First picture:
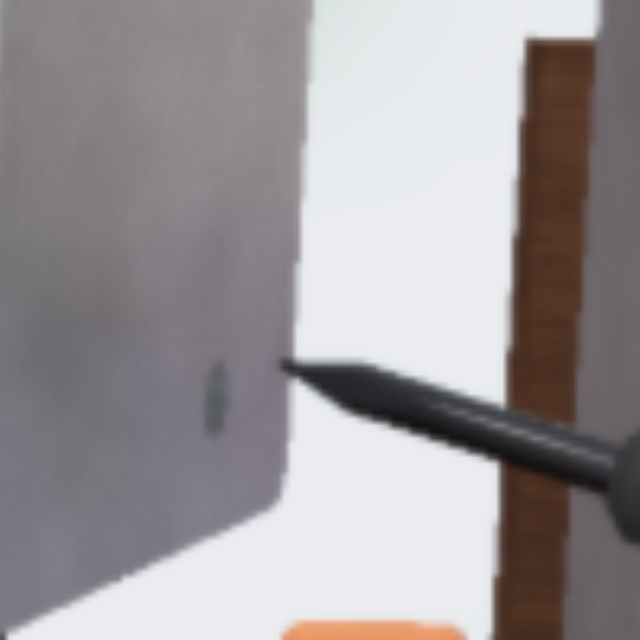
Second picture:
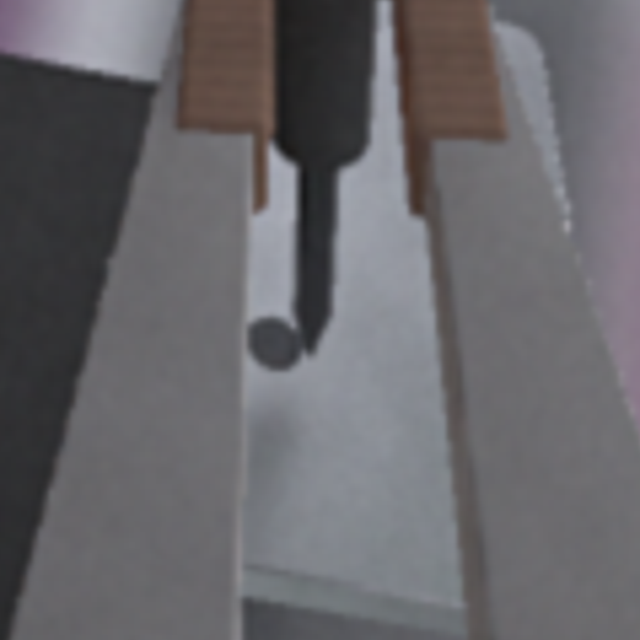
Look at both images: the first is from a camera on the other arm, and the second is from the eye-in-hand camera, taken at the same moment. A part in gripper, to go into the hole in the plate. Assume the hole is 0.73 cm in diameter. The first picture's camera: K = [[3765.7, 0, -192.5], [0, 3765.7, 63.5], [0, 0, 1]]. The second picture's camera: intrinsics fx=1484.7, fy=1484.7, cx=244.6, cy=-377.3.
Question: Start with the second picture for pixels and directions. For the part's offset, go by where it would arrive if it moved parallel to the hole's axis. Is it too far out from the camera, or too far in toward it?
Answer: Too far in toward the camera, 3 mm.
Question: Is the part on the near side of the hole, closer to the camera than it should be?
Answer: Yes
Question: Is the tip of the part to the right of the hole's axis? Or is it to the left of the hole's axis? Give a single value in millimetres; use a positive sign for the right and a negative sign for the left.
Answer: +4
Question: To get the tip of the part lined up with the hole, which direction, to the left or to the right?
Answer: left
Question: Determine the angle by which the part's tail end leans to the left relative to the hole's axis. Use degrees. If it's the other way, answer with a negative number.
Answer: +12
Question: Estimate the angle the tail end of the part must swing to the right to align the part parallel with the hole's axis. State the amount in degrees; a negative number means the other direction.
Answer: +12
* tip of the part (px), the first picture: (280, 363)
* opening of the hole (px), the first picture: (216, 401)
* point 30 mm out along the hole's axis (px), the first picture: (550, 433)
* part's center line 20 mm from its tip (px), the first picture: (489, 430)
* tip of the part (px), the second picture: (310, 355)
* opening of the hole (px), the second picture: (274, 343)
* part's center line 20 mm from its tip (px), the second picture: (315, 229)
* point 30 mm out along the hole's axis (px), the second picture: (333, 177)
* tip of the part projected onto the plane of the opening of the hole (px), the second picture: (301, 378)
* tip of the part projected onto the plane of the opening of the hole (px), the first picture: (230, 358)
